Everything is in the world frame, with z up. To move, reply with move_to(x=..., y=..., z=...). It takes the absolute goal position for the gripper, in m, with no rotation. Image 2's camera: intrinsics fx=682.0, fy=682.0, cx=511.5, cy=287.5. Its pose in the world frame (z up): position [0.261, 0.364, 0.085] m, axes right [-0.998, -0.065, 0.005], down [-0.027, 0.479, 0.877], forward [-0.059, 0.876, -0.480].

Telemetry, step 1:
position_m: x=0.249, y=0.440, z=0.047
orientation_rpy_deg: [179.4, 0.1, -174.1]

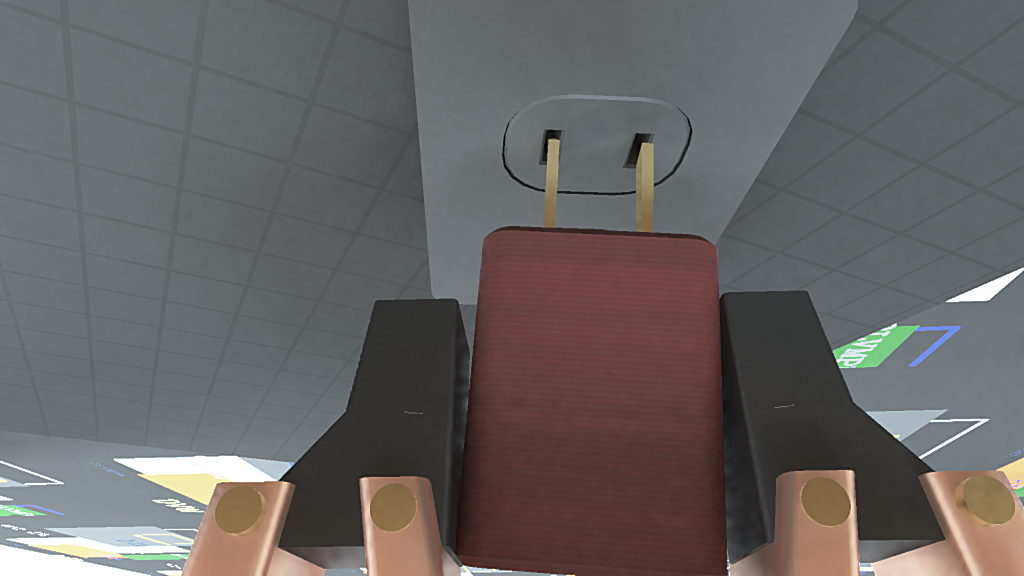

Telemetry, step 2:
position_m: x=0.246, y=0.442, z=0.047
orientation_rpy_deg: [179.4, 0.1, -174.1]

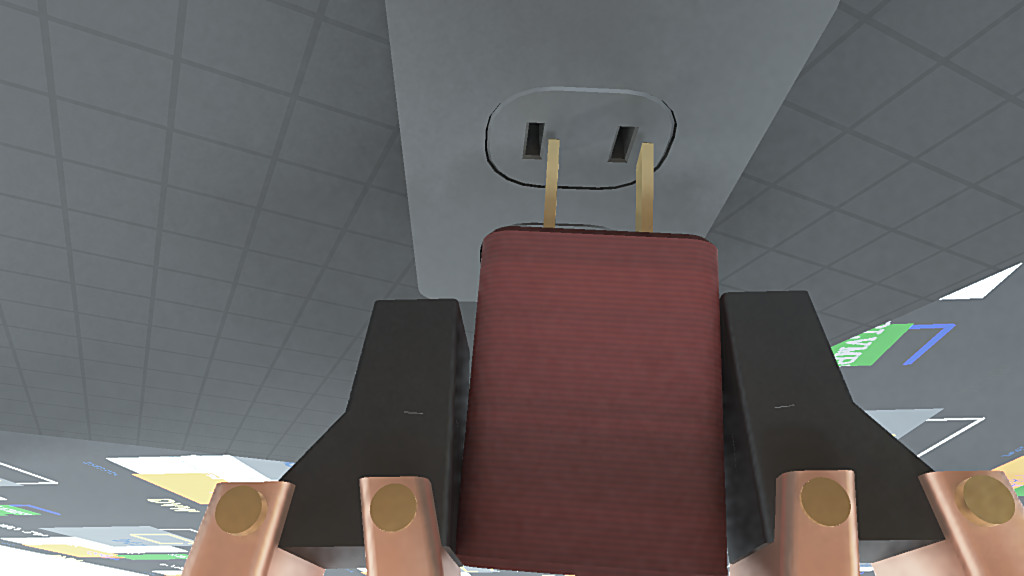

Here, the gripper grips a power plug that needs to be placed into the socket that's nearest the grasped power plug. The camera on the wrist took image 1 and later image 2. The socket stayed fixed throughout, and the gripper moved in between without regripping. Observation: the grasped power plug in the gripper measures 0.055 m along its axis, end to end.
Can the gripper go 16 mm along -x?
move_to(x=0.230, y=0.442, z=0.047)

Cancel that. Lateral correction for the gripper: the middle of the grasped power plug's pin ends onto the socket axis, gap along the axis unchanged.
move_to(x=0.249, y=0.443, z=0.047)
